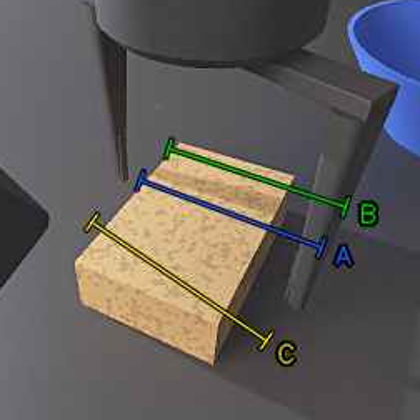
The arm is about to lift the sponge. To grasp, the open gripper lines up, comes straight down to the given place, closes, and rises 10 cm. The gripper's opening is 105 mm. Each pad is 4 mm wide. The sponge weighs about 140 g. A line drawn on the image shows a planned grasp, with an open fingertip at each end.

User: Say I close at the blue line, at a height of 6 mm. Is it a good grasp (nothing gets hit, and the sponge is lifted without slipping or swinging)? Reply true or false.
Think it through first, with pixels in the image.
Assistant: Open fingertips: [140, 180] and [321, 247]
Way in: clear.
The fingers overlap it by 22 mm from their tips.
Width at the pads: 64 mm
Once gripped, the pads press on it head-on.
Weight: about 140 g
Center of mass: [193, 236], 32 mm horizontally from the middle of where it's gripped
The pads can hold that.
Answer: true
